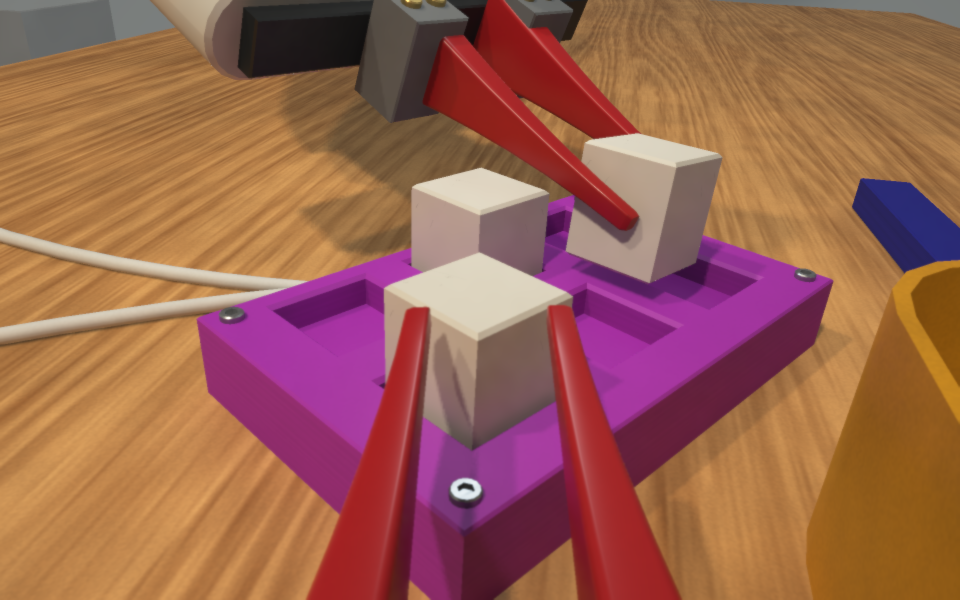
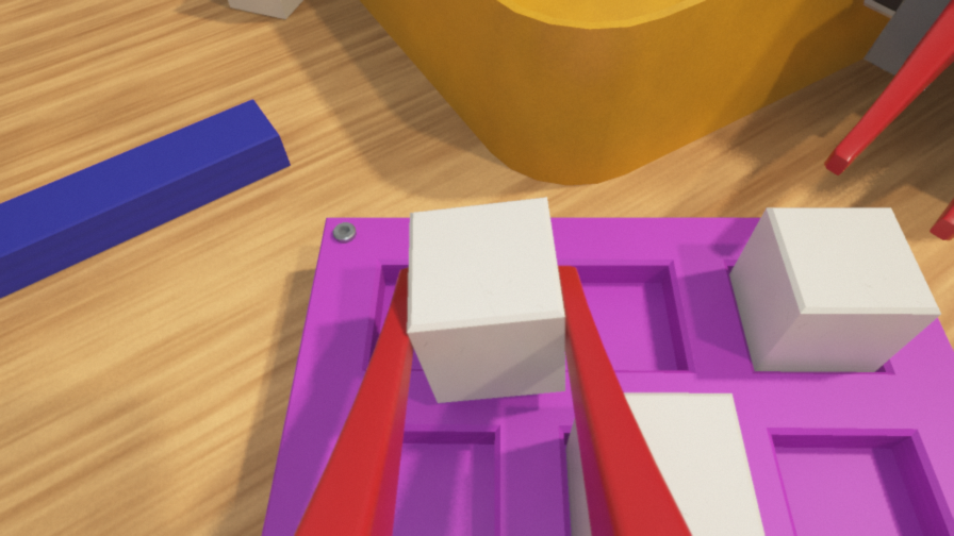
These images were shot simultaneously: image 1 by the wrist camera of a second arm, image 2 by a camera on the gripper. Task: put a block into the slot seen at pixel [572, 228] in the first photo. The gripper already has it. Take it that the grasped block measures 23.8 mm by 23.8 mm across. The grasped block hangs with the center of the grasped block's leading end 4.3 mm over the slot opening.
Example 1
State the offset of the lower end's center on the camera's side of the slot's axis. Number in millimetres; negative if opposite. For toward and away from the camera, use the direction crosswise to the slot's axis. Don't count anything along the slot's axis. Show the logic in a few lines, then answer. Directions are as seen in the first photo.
The first photo: lower end at (630, 260), slot at (572, 228)
The second photo: lower end at (497, 342), slot at (422, 499)
Let g be the gap along the axis, d the offset away from the first photo's camera, and s the offset to the right in the first photo
s ≈ 16.5 mm
In the first photo it looks -6.3 mm out along the axis: 0.93 g + 0.37 d - 0.02 s = -6.3
In the second photo it looks 23.9 mm across the axis (right is positive): -0.98 d - 0.18 s = 23.9
Solving: g = 4.5 mm, d = -27.4 mm
Final answer: +27.4

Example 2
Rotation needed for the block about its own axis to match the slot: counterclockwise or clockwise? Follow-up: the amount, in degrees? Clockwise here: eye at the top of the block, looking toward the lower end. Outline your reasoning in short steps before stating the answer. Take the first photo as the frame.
Across its lower end, its midline runs from (593, 246) to (669, 274)
Matched to the slot, that would run from (595, 246) to (668, 275)
So it's rolled about 4° counterclockwise
Final answer: clockwise, 4°

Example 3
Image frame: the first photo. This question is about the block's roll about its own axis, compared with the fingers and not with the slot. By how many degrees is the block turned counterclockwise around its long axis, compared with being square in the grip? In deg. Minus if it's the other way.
+3

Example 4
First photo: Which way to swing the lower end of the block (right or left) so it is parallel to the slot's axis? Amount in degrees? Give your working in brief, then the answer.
Lower end at (630, 260)
20 mm back along its center line: (647, 182)
If it were straight, that would be at (642, 183)
The difference has a component of 4.7 px right
At about 4.27 px/mm, that's 4.7 / 4.27 = 1.1 mm
Its top leans asin(1.1 / 20) = 3° that way, so its lower end points left
Final answer: right, 3°

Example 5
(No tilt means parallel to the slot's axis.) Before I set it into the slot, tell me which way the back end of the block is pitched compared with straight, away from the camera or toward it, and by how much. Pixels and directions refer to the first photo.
Away from the camera by 5°

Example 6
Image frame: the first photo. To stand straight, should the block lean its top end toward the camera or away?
toward
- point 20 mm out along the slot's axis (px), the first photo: (579, 161)
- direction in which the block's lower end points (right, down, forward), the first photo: [-0.11, 0.90, 0.41]
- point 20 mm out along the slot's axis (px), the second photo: (409, 464)
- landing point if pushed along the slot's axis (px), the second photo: (497, 352)
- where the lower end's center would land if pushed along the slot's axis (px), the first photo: (628, 275)

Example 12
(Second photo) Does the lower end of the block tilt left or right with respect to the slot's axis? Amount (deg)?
right, 6°
